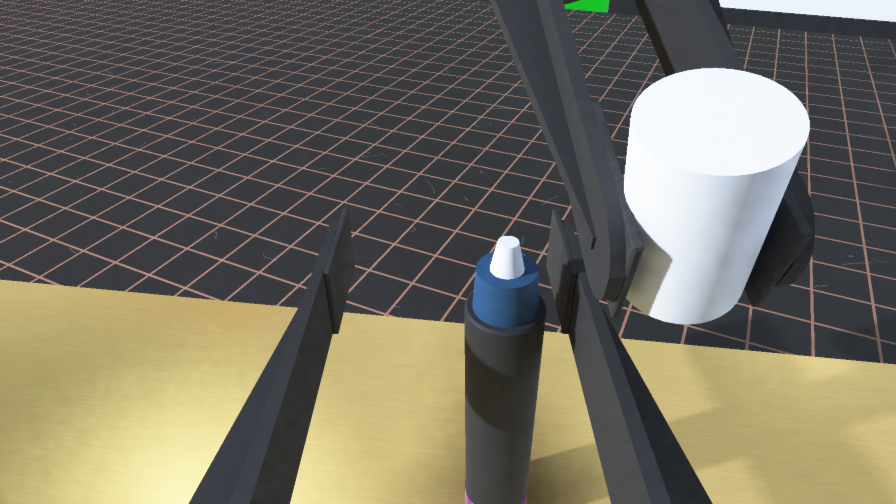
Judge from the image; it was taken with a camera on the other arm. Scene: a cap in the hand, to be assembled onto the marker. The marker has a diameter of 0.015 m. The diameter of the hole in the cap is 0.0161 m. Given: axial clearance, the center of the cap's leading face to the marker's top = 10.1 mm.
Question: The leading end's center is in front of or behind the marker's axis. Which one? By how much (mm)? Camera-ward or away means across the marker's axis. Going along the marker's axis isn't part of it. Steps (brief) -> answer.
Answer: Leading end at (677, 273), marker at (508, 241)
Gap along the axis ≈ 10.1 mm
Pushed straight on, it lands at (664, 318)
Its miss has a component of 52.5 px toward the viewer
Scale that way ≈ 3.2 px/mm
Offset = 52.5 / 3.2 = 16.4 mm
So: 16.4 mm in front

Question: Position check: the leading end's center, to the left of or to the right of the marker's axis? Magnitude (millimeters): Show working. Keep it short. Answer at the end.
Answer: Leading end at (677, 273), marker at (508, 241)
Gap along the axis ≈ 10.1 mm
Pushed straight on, it lands at (664, 318)
Its miss has a component of 164.6 px to the right
Scale that way ≈ 5.35 px/mm
Offset = 164.6 / 5.35 = 30.8 mm
So: 30.8 mm right

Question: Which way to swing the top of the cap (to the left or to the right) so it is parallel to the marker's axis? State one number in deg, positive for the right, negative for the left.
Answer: 4

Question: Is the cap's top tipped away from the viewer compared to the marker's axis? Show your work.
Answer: If it were straight, the cap would be seen about 54° from end-on
It's seen about 37° from end-on
Its top leans 54 - 37 = 17° toward the viewer, so its leading end points away from the viewer
So: no

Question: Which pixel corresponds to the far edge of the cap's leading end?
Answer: (677, 227)

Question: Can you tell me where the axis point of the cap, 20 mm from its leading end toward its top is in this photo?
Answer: (698, 187)

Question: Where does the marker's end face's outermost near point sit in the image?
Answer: (506, 247)

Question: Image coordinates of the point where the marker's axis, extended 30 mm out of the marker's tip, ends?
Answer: (515, 103)

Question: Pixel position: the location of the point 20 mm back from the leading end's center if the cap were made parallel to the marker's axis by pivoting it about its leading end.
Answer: (707, 163)

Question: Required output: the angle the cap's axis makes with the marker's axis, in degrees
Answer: 17
